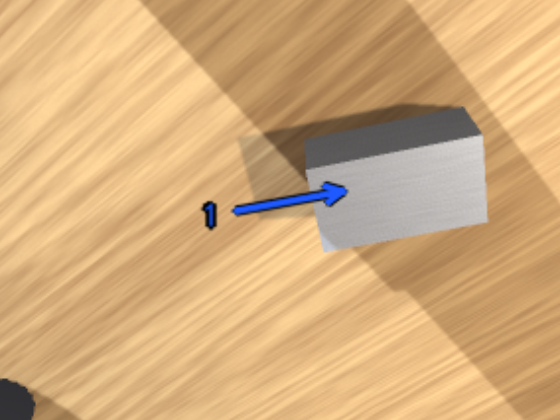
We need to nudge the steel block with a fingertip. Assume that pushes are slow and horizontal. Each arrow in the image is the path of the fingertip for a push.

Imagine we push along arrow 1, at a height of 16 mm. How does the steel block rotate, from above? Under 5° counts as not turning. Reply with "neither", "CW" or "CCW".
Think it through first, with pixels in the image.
The push goes from [236, 210] to [342, 191].
In the image, it goes mostly right.
The center of mass is at [393, 179].
The push's line passes through the center of mass.
Pushing right, through the center of mass, slides it with almost no turn.
Answer: neither
